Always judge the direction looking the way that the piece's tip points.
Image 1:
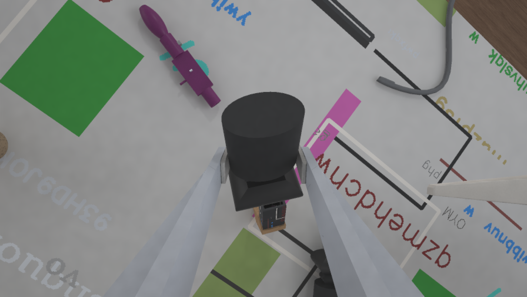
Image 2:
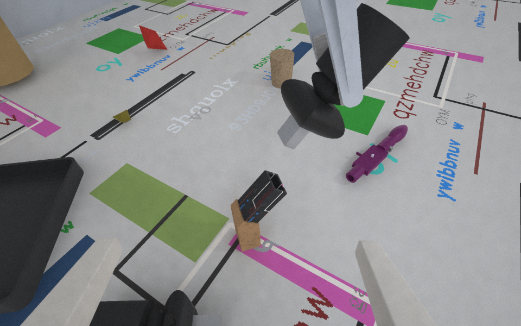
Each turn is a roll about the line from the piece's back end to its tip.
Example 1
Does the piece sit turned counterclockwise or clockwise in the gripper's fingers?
Counterclockwise
